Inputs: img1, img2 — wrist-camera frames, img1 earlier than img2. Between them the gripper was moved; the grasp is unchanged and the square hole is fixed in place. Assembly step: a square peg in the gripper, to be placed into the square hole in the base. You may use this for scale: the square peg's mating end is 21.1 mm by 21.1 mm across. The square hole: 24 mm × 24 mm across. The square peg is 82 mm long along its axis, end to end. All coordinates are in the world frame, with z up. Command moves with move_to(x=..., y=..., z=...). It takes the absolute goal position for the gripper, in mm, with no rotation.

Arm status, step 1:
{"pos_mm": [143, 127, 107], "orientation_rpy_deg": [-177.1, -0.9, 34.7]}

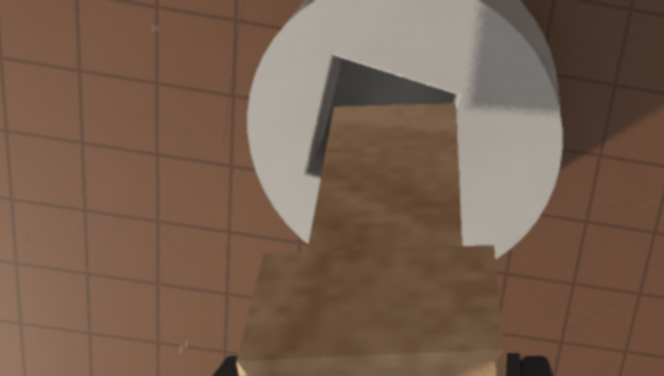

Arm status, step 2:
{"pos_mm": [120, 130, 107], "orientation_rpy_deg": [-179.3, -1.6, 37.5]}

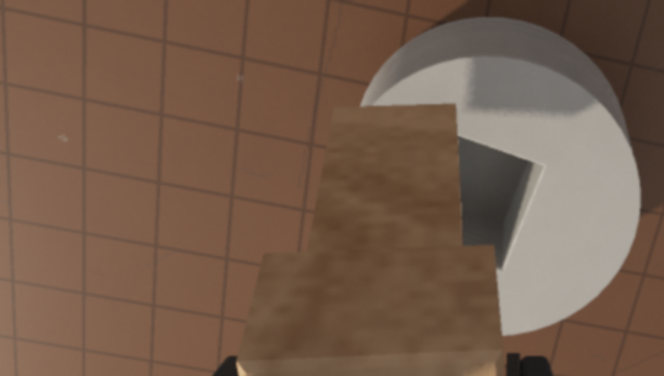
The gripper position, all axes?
[120, 130, 107]
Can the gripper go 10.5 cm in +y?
move_to(x=120, y=235, z=107)
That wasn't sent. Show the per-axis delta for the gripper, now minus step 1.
[-23, 3, 0]
